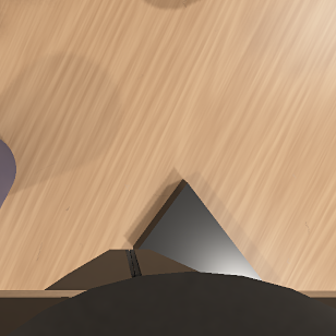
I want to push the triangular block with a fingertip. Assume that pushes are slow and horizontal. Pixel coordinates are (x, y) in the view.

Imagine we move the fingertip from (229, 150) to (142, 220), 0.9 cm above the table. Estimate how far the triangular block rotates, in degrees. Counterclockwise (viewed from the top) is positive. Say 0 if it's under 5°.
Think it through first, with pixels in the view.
In the view, it goes mostly left.
The center of mass is at (198, 243).
The push's line passes above the center of mass.
Pushing left, above the center of mass, turns it counterclockwise.
Answer: 41
